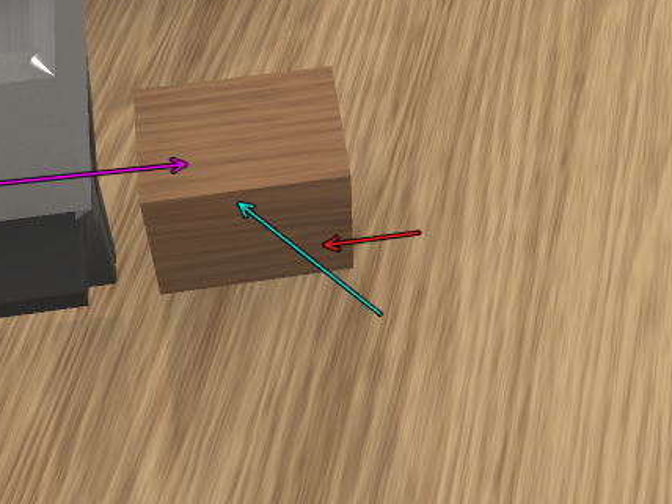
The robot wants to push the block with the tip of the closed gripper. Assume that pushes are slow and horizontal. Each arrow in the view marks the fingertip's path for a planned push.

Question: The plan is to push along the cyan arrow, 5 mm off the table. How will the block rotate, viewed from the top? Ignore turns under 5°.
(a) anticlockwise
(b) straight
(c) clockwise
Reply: a
